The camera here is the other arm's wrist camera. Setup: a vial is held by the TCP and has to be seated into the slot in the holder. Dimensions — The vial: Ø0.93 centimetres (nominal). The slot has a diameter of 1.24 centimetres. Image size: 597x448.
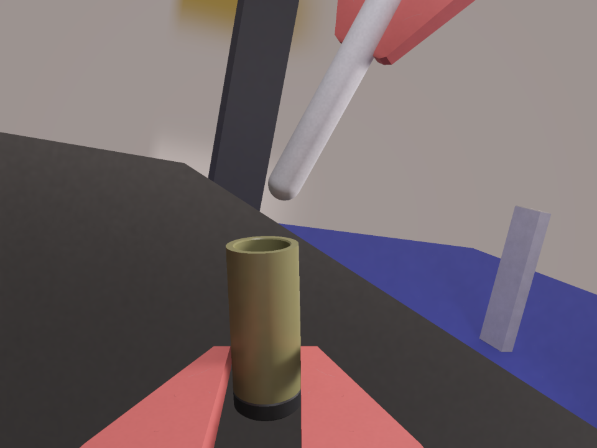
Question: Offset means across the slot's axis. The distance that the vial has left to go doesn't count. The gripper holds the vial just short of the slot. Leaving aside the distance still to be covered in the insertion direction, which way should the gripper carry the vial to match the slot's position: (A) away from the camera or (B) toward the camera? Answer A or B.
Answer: B
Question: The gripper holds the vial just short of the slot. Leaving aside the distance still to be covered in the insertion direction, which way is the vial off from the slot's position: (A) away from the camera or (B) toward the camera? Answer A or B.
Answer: A
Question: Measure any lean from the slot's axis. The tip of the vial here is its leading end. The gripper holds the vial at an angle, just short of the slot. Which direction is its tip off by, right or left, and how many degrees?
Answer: Left, 30 degrees
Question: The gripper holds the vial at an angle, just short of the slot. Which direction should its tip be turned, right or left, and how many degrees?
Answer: Right, 30 degrees
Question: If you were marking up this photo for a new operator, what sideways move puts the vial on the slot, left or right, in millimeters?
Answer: Left, 4.0 mm
